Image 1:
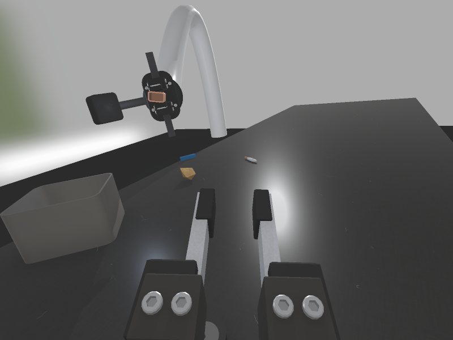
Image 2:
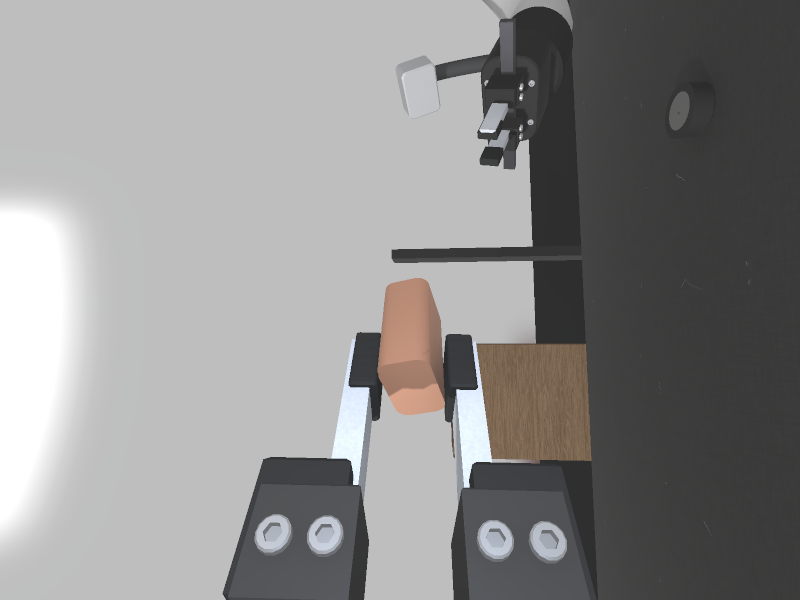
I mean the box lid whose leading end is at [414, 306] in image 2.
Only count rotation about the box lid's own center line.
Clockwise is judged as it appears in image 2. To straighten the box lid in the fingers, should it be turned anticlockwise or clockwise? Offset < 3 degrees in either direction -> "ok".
clockwise
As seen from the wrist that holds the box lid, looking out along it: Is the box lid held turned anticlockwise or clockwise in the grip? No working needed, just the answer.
anticlockwise
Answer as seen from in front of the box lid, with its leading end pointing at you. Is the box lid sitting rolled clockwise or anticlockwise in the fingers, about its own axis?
clockwise
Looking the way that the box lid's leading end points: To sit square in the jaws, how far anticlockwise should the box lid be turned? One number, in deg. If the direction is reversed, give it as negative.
-16
